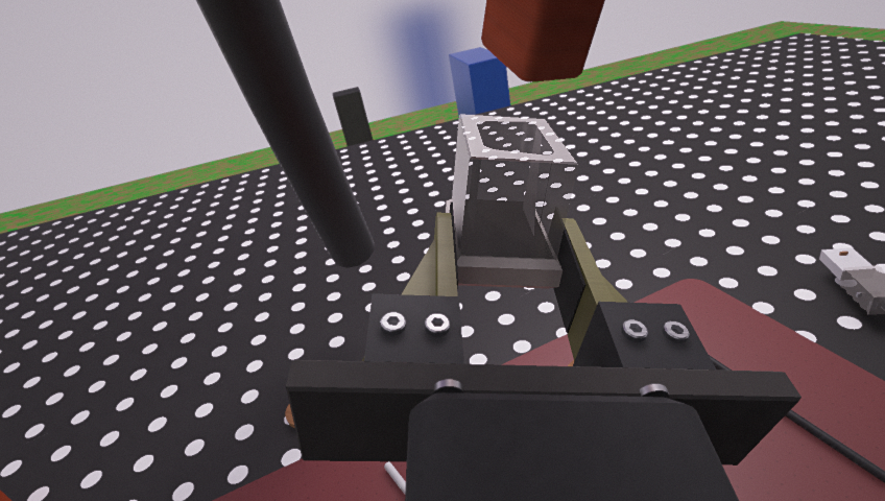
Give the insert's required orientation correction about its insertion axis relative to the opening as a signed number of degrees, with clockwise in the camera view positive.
26°
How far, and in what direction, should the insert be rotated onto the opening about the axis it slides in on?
26 degrees clockwise
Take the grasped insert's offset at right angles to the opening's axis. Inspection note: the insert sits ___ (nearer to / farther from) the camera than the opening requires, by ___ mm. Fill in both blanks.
Nearer to, 5.5 mm
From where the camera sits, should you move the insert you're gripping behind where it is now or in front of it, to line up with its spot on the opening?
Behind
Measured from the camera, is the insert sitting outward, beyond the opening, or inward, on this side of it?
Inward
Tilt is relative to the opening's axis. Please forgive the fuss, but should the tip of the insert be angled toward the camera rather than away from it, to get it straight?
Yes
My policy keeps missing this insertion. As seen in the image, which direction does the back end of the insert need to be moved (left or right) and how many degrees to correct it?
Left, 4 degrees
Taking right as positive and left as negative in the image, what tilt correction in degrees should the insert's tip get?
4°
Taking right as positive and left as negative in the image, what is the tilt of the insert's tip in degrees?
-4°
